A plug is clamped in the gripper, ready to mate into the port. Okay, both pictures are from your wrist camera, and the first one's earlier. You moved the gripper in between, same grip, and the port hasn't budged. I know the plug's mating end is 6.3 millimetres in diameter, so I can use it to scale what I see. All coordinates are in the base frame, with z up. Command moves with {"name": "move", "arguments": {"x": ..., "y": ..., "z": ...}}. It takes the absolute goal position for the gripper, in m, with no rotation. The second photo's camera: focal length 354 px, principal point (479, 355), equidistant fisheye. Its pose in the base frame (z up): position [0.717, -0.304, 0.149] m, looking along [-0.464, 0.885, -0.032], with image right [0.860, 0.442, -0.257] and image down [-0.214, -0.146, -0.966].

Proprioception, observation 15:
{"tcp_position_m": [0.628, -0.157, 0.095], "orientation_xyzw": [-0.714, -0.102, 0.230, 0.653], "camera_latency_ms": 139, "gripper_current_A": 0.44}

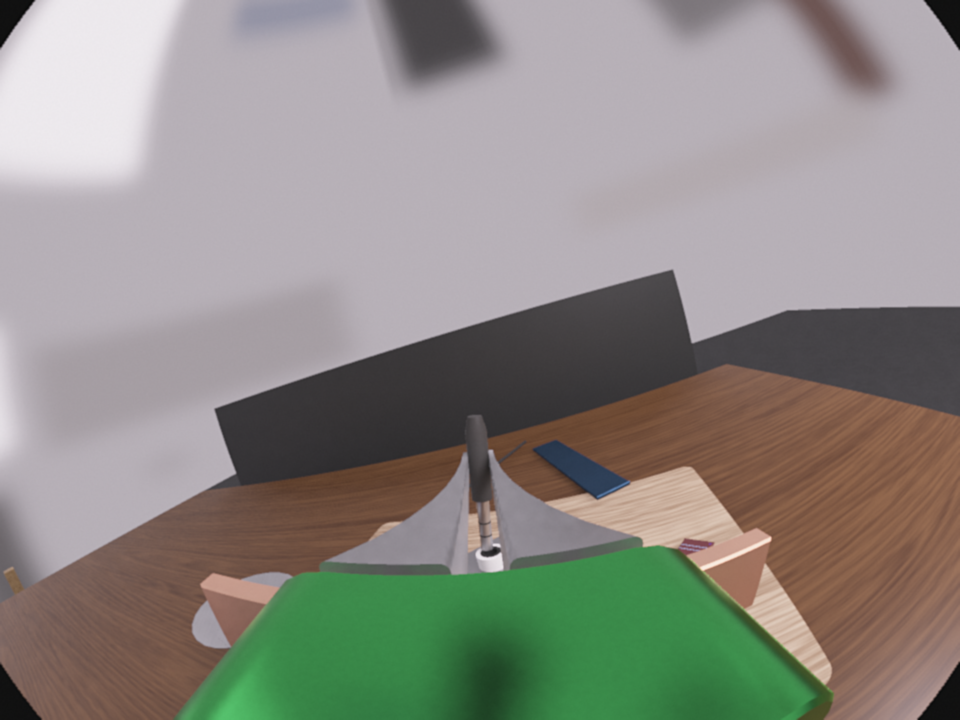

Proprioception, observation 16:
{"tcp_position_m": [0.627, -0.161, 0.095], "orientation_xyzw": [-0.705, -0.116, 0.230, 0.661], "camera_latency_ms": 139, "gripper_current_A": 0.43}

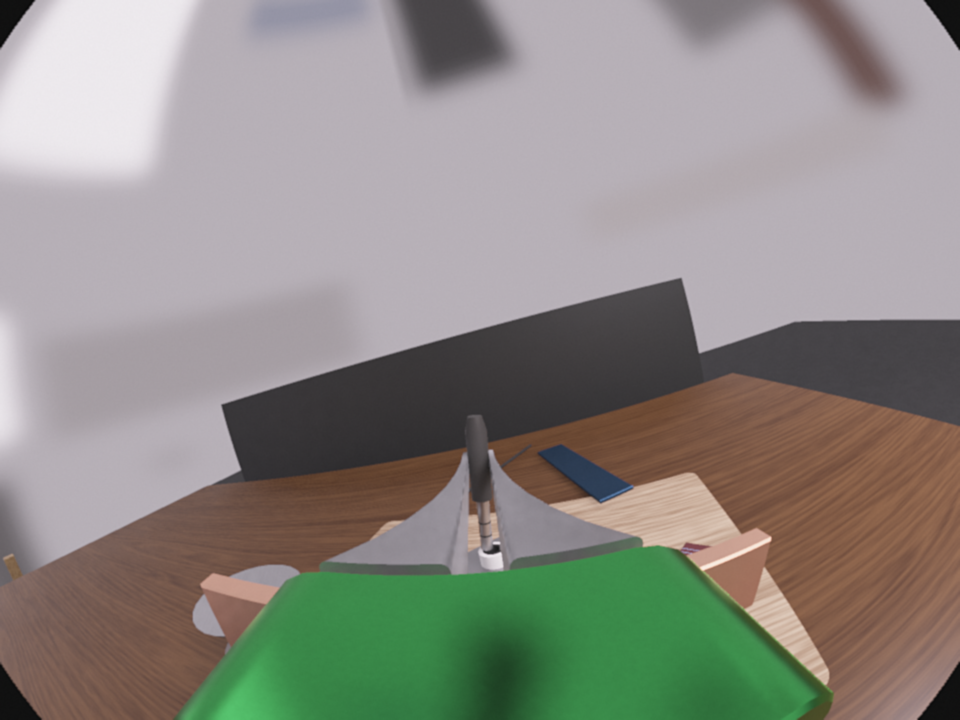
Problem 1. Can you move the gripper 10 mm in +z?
{"name": "move", "arguments": {"x": 0.627, "y": -0.161, "z": 0.105}}
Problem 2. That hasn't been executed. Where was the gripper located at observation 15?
[0.628, -0.157, 0.095]
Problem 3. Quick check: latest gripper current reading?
0.43 A
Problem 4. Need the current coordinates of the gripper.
[0.627, -0.161, 0.095]
